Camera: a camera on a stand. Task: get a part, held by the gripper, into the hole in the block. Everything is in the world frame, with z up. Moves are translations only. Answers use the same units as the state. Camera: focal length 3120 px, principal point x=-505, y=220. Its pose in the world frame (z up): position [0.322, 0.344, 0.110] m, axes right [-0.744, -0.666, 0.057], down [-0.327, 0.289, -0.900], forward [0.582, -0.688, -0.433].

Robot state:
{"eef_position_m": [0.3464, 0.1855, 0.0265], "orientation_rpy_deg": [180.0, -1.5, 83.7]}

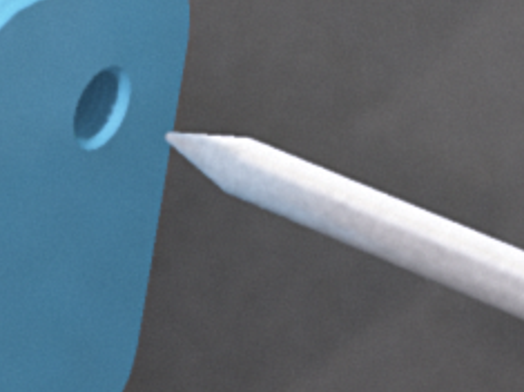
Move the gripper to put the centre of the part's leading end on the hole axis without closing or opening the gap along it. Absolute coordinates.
[0.3467, 0.1885, 0.0281]
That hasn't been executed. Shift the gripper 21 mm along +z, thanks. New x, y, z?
[0.3464, 0.1855, 0.0475]
